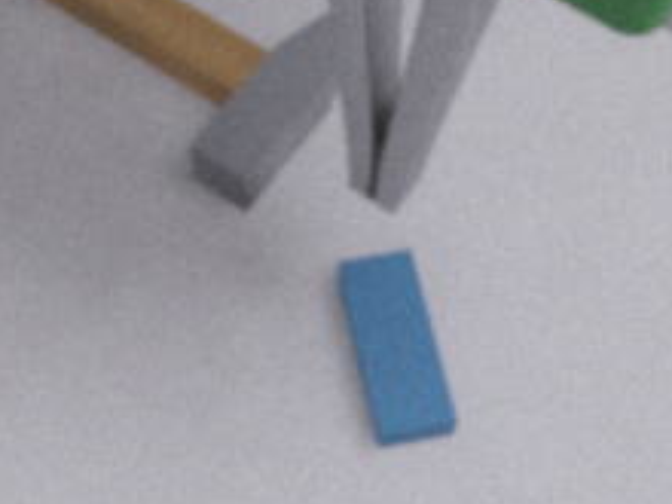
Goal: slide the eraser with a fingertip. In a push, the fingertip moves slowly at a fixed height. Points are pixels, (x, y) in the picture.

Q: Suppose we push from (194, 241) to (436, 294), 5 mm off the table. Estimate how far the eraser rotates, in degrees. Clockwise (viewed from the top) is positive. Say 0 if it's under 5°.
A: 48
